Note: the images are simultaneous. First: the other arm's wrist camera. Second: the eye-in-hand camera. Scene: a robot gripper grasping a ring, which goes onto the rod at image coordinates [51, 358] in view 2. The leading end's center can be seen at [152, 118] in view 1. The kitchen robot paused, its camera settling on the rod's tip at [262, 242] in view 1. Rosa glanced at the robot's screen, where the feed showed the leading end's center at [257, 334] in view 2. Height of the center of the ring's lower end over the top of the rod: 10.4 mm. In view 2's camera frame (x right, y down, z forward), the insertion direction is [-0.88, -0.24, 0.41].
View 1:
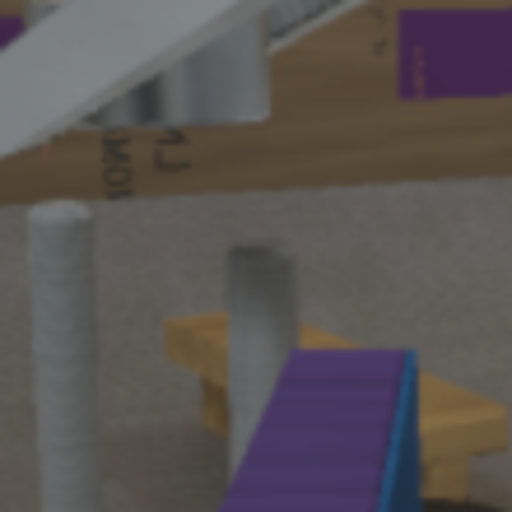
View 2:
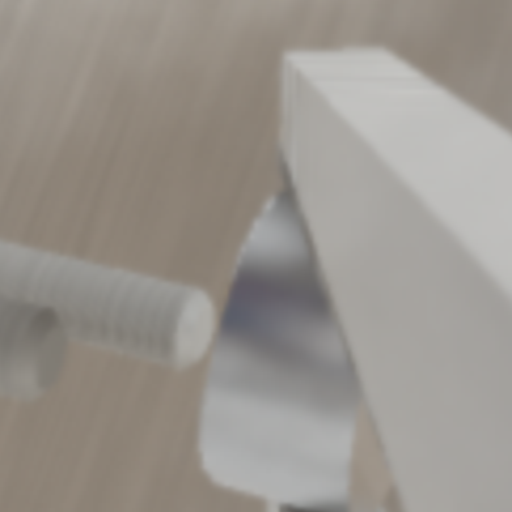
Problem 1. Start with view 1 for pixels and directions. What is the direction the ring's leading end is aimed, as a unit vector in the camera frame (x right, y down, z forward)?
[0.01, 0.98, 0.20]
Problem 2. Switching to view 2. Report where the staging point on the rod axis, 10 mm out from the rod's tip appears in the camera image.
[188, 394]
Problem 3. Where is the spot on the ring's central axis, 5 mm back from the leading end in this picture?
[326, 352]
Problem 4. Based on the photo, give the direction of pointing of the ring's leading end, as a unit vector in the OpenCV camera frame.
[-0.90, -0.26, 0.36]
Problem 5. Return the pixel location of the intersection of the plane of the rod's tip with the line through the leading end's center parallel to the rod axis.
[121, 300]
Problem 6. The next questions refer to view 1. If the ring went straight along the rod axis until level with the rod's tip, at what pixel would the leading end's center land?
[155, 232]
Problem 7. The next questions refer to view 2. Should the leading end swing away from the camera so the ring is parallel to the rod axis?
yes
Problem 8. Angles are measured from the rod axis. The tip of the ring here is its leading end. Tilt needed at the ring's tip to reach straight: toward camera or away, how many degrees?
Away, 3°
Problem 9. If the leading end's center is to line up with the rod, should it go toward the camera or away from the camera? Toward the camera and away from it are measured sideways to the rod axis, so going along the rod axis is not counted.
toward
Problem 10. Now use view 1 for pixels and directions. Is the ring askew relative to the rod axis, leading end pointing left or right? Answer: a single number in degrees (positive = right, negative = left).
1
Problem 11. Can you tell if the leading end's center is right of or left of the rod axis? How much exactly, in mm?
left, 9.3 mm
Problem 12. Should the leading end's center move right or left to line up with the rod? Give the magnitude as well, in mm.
right, 9.3 mm
